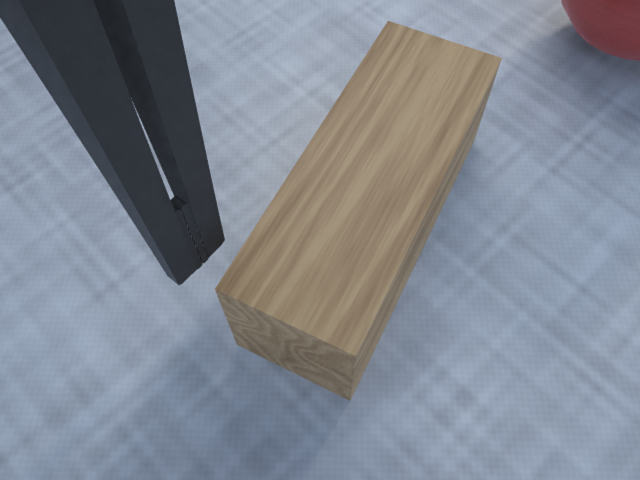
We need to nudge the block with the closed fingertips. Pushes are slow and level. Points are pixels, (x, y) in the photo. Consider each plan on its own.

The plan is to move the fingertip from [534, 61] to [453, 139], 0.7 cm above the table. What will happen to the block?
It slides along with almost no turn.

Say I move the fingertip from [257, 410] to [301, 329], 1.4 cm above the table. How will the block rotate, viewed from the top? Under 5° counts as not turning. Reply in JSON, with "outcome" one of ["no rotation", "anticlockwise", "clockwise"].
{"outcome": "no rotation"}

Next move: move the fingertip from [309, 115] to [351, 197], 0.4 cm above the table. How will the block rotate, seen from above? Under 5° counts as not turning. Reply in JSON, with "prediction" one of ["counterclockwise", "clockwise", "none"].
{"prediction": "clockwise"}
